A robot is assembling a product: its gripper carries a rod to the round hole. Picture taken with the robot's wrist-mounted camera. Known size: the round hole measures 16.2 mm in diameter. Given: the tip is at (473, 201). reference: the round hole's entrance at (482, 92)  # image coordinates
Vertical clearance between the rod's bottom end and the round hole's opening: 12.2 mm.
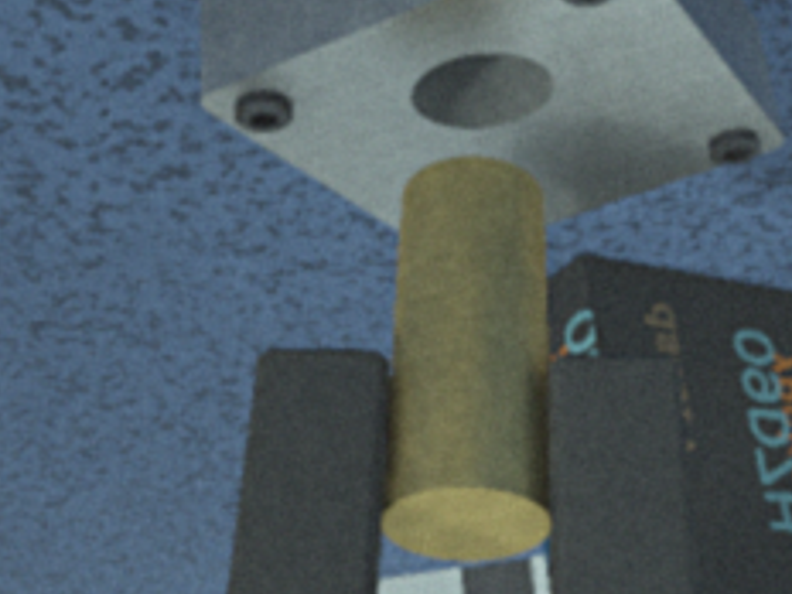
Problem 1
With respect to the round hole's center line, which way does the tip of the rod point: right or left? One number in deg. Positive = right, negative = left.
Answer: 6
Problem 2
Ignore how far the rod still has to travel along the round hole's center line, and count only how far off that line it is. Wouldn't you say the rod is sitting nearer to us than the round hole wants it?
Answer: No
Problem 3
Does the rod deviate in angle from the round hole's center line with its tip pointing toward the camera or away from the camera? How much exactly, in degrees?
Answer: away, 12°
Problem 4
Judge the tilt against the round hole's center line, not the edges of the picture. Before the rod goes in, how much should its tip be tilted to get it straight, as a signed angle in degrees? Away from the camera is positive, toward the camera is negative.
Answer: -12°
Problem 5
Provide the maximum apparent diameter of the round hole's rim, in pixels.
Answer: 144 px
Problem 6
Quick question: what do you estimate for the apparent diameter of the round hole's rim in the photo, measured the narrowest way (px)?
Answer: 75 px
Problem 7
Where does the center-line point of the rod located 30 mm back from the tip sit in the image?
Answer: (468, 445)
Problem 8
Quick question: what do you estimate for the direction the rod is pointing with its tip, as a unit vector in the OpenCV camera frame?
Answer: [0.00, -0.80, 0.60]
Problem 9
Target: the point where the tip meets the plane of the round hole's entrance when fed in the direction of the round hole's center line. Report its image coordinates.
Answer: (462, 106)
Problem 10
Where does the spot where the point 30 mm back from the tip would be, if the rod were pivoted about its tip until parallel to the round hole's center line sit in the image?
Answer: (502, 466)
